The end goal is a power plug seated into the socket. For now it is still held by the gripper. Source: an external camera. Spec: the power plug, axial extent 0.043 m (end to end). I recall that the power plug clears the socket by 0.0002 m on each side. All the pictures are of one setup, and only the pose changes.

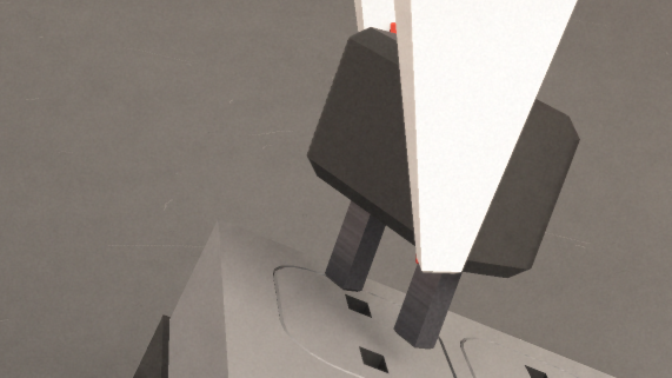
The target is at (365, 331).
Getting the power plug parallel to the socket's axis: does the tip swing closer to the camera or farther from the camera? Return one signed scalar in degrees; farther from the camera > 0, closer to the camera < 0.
1.3

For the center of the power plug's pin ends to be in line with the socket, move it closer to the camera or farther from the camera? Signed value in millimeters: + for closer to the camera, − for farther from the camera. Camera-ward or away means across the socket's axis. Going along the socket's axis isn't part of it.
0

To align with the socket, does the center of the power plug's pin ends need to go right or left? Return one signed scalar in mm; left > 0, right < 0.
0

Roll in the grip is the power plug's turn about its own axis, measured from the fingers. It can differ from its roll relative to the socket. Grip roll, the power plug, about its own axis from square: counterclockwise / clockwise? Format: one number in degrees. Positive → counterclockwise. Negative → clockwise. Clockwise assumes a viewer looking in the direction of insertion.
25.6
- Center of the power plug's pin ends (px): (376, 311)
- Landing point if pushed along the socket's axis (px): (366, 332)

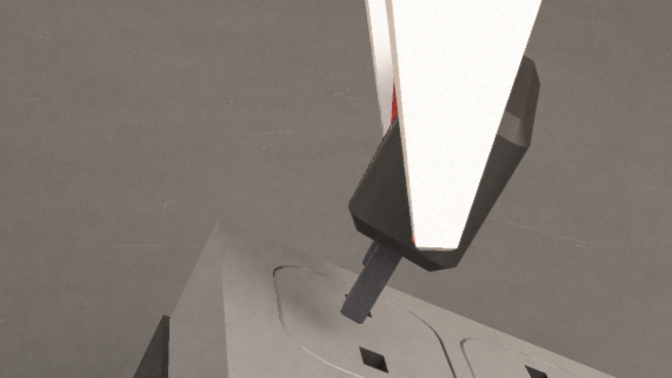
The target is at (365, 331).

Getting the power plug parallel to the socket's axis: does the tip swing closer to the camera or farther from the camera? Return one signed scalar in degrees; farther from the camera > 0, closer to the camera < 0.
-5.6

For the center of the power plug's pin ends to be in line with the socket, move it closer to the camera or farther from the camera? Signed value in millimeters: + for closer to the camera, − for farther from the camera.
-1

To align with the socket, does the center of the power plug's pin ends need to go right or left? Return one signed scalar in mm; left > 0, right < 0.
-4

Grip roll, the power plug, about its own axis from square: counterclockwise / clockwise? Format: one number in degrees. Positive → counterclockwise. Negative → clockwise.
-8.8
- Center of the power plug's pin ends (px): (363, 287)
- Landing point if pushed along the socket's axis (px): (345, 323)

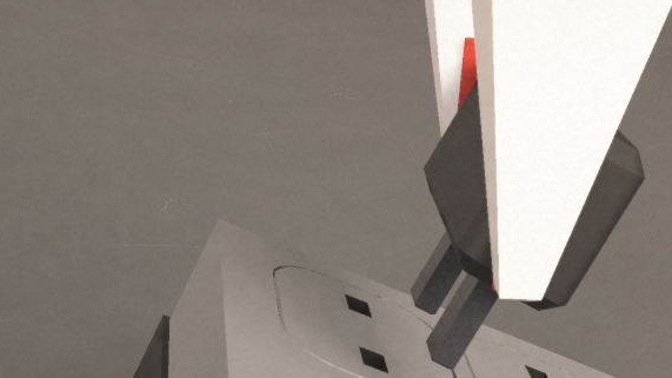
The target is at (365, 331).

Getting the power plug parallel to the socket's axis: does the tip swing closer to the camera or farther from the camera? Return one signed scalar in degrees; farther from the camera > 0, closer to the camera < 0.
1.9

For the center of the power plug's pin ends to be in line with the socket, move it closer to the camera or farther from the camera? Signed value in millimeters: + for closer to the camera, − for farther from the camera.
-12

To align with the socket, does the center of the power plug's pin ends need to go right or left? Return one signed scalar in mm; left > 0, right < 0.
9

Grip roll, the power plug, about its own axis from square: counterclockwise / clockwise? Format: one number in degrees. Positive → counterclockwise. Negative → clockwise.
0.0
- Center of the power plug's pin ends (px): (429, 330)

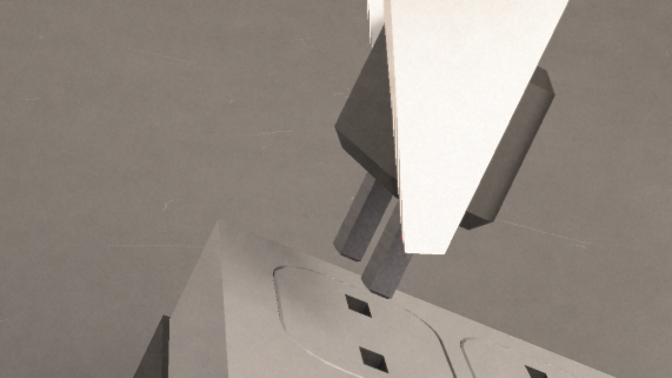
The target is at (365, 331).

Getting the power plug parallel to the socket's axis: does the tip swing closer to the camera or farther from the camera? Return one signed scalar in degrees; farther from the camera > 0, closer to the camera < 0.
7.8

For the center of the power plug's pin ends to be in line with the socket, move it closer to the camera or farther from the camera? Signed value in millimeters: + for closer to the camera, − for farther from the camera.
-1

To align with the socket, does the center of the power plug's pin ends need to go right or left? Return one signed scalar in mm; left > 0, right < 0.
-5

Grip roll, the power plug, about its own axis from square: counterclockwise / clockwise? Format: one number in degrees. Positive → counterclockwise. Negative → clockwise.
1.5
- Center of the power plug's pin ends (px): (359, 271)
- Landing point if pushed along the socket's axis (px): (336, 318)

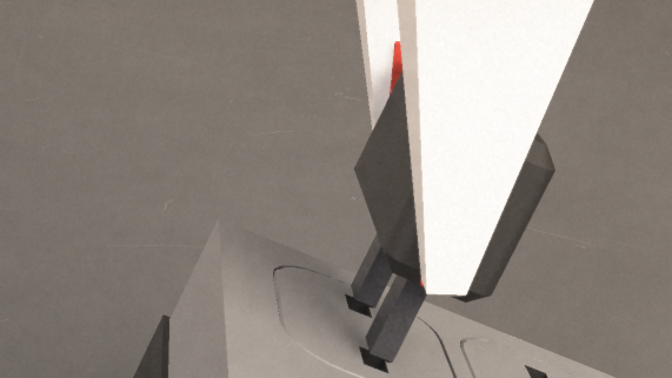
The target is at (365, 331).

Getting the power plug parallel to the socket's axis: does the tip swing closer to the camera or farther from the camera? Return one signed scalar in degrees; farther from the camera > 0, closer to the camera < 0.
0.0

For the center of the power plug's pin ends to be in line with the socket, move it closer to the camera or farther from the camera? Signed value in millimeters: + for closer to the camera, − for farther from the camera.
0

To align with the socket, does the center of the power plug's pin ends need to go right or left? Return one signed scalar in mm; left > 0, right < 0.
0

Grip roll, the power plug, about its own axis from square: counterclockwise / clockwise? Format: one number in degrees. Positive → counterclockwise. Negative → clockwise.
0.0
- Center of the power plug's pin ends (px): (369, 324)
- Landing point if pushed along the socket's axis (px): (365, 331)

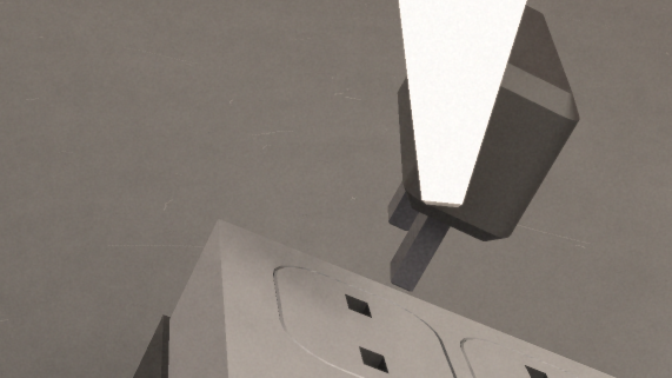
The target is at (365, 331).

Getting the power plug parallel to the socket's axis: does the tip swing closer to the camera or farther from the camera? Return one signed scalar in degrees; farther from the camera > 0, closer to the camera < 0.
-7.7

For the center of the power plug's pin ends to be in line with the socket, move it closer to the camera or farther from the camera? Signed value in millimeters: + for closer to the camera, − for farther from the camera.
6

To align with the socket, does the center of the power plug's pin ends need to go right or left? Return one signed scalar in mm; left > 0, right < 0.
-1

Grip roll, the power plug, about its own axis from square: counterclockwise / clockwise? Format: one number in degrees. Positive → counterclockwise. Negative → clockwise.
9.6
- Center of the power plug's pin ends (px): (398, 248)
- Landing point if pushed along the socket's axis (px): (363, 318)

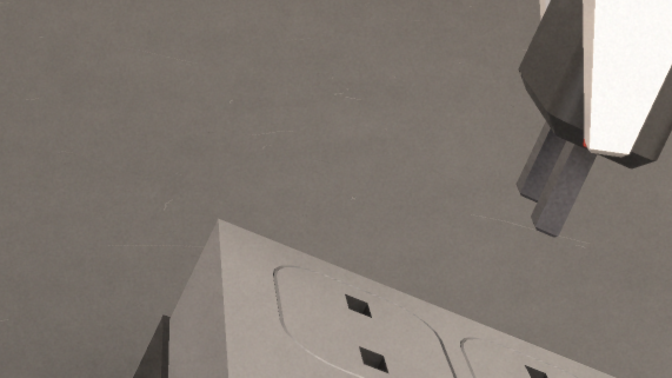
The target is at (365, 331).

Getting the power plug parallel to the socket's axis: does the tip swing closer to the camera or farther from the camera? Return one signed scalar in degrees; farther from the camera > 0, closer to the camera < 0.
1.2

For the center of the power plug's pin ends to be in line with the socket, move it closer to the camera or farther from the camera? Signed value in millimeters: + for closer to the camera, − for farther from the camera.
4

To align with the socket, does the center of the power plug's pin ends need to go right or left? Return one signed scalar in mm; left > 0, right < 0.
16

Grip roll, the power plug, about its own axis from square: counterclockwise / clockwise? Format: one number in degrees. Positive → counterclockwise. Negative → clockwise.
0.1
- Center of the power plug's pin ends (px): (534, 211)
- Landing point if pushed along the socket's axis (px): (454, 368)

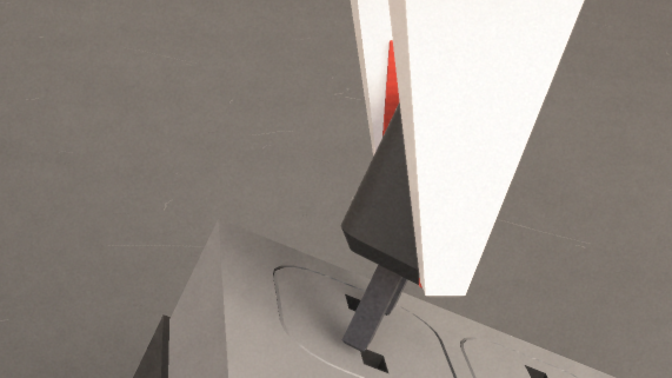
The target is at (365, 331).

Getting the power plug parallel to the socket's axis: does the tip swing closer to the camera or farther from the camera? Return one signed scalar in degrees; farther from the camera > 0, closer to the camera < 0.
-0.2

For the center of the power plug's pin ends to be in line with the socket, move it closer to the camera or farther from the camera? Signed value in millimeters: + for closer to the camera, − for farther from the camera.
0

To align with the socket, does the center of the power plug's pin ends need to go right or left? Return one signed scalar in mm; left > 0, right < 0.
0

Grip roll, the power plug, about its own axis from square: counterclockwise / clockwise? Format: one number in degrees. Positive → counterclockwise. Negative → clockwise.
-19.5
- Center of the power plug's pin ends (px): (369, 324)
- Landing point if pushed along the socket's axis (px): (365, 331)
